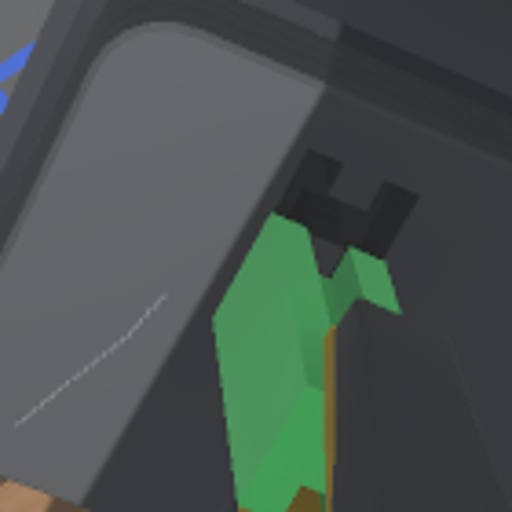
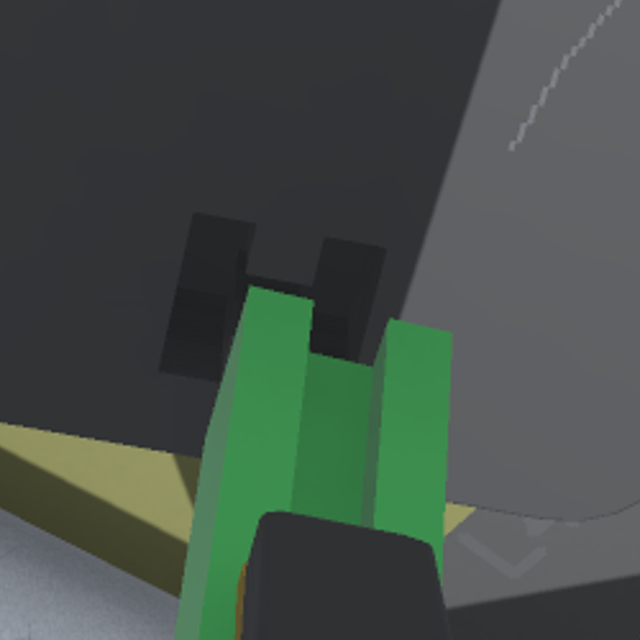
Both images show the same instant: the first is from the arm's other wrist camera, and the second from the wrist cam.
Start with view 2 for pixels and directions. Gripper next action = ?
Swing the held insert's rear end 3° right and 4° toward the camera, pivoting on its tip. Shift the held insert 0.3 cm left and 0.2 cm away from the camera. Then push it straight in.

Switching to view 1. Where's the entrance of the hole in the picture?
[336, 222]

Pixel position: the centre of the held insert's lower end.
[298, 290]

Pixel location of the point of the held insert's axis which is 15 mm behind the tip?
[316, 368]

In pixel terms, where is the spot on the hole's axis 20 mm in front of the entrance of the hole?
[347, 330]

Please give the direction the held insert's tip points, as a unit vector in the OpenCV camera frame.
[-0.09, -0.40, 0.91]

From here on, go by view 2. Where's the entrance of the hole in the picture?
[271, 310]

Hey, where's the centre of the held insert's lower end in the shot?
[326, 386]

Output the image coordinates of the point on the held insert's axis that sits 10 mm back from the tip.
[314, 508]

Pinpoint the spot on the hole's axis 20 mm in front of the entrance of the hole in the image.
[257, 520]

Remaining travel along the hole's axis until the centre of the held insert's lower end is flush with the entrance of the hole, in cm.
1.1 cm

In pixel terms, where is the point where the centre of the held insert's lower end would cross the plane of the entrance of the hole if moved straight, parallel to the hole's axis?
[329, 281]

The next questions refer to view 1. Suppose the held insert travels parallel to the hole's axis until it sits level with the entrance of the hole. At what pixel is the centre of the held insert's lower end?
[294, 233]

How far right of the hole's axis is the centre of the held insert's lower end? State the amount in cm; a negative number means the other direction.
-0.4

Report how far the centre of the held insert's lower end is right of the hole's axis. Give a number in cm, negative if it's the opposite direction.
-0.4
